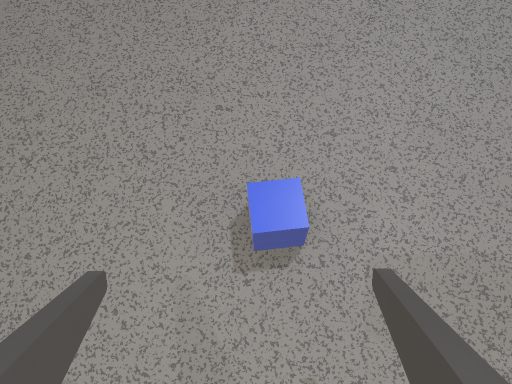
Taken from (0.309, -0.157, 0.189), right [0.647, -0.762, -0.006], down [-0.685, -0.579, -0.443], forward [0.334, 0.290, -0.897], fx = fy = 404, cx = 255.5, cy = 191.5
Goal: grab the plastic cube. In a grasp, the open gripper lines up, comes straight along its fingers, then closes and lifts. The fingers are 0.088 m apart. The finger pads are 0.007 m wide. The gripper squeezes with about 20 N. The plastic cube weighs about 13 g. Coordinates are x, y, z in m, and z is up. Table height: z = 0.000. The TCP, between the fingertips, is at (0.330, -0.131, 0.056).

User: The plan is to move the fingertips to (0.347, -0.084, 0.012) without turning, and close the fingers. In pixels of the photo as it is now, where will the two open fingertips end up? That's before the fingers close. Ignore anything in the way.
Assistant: (99, 213) and (285, 211)

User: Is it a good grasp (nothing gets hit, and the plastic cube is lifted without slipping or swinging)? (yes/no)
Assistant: no
